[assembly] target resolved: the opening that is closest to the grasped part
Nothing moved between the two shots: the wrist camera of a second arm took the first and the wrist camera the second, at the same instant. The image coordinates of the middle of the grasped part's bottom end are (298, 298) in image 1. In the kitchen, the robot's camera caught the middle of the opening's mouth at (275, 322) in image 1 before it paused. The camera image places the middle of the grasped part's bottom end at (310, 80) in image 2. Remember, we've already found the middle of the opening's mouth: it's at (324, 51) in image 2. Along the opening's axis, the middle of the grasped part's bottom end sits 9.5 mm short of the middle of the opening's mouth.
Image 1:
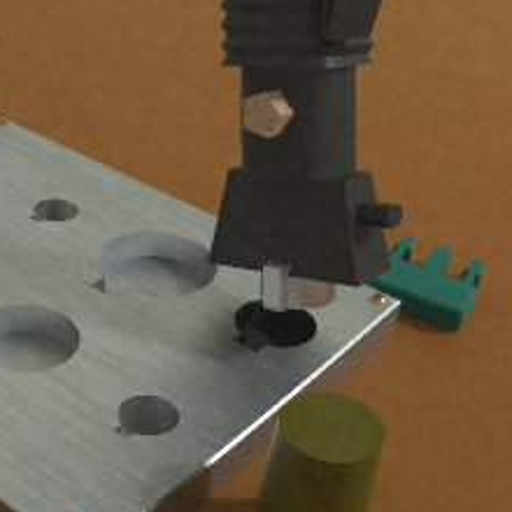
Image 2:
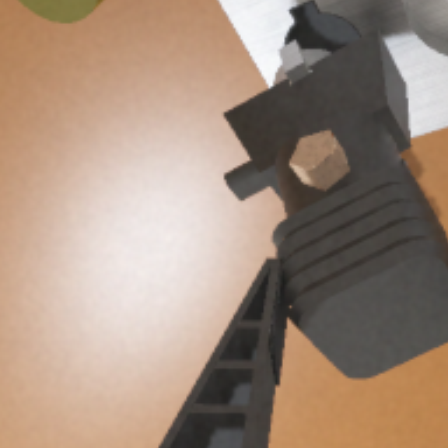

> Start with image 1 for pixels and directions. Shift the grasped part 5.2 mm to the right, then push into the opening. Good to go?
Not yet. That move goes the wrong way. Tilt the grasped part's rear end 9° to the right and 16° toward the viewer, pivoting on its leading end. Shift the grasped part 5.2 mm to the left. Then slide it straight in.
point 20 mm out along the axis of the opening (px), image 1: (285, 263)
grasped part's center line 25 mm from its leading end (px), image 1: (299, 210)
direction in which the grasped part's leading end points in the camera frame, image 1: [0.02, 0.99, 0.15]
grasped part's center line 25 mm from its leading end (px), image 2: (327, 133)
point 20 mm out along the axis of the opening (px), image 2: (315, 88)
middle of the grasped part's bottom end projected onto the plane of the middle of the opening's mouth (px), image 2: (314, 63)
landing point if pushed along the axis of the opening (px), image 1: (293, 325)
